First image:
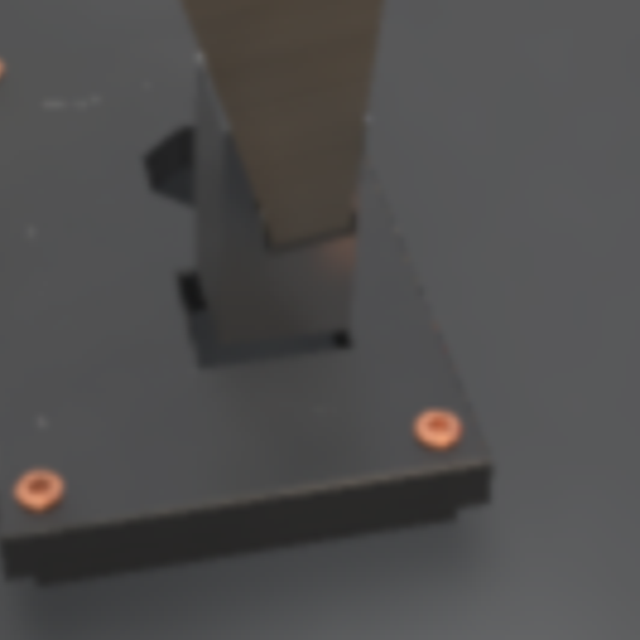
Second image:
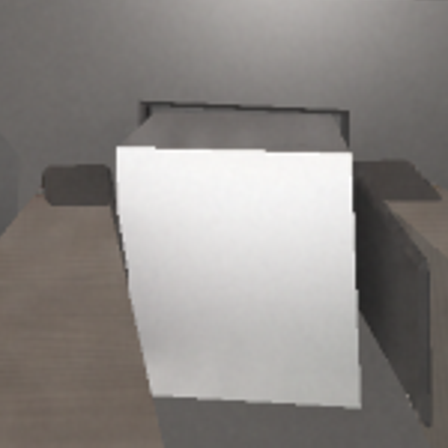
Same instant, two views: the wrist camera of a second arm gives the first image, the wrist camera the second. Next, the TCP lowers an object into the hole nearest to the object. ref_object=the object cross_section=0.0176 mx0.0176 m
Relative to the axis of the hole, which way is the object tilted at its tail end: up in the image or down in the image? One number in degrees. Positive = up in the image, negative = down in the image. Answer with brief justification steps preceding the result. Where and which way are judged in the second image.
Tip at [245, 206]
30 mm back along its center line: [236, 265]
If it were straight, that would be at [232, 287]
The difference has a component of 22.5 px up in the image
At about 13.66 px/mm, that's 22.5 / 13.66 = 1.6 mm
Its tail end leans asin(1.6 / 30) = 3° that way, so its tip points down in the image
So: 3
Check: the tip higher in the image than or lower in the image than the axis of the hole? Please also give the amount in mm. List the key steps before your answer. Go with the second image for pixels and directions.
Tip at [245, 206], hole at [242, 213]
Gap along the axis ≈ 2.3 mm
Pushed straight in, it lands at [245, 201]
Its miss has a component of 12.2 px up in the image
Scale that way ≈ 10.38 px/mm
Offset = 12.2 / 10.38 = 1.2 mm
So: 1.2 mm higher
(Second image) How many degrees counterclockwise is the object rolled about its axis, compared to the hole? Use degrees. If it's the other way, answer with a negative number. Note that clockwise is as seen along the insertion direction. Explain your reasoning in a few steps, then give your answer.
Across its tip, its midline runs from [156, 203] to [336, 209]
Matched to the hole, that would run from [156, 201] to [336, 211]
So it's rolled about 1° counterclockwise
So: 1
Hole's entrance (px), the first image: [261, 307]
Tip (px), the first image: [270, 294]
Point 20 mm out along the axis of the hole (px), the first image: [258, 186]
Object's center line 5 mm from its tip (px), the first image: [271, 265]
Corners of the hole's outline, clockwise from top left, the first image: [176, 271], [318, 252], [350, 345], [200, 366]
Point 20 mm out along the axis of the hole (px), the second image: [234, 263]
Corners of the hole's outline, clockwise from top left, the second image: [144, 106], [344, 115], [346, 326], [142, 311]
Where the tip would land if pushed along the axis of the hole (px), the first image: [270, 307]
